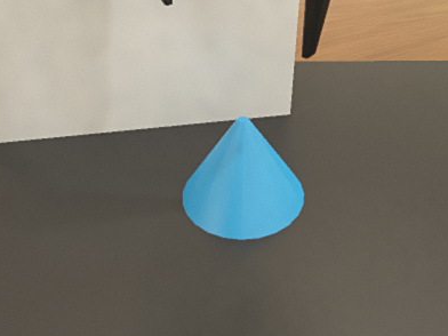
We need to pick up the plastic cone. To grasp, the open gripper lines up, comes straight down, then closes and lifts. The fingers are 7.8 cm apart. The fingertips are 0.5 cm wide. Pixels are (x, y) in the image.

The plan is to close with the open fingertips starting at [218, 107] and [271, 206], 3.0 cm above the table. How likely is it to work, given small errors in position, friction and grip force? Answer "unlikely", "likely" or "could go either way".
could go either way
